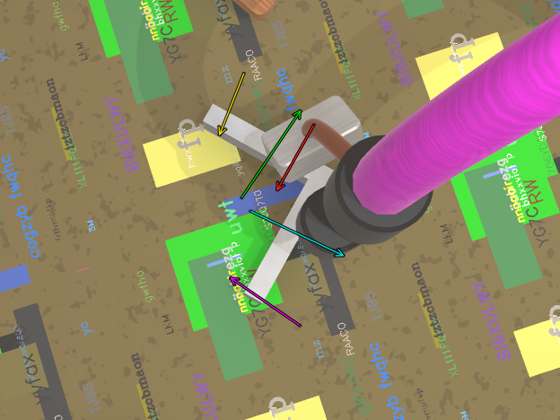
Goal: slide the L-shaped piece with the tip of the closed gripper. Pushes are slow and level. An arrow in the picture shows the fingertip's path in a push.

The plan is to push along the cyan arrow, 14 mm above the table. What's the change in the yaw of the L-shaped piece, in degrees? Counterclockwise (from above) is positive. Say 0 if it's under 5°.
25
